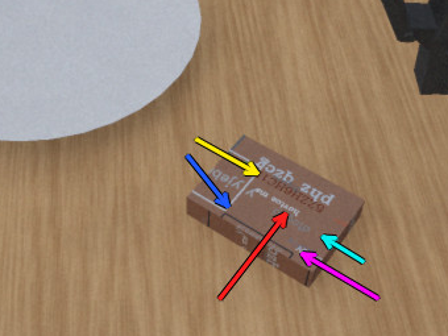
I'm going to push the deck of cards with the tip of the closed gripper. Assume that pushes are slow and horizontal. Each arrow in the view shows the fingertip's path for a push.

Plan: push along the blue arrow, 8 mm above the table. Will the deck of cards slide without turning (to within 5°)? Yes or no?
No

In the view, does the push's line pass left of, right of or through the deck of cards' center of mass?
Left of it

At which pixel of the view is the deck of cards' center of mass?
(274, 207)

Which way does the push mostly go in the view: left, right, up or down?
down

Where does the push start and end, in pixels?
From (188, 156) to (227, 205)
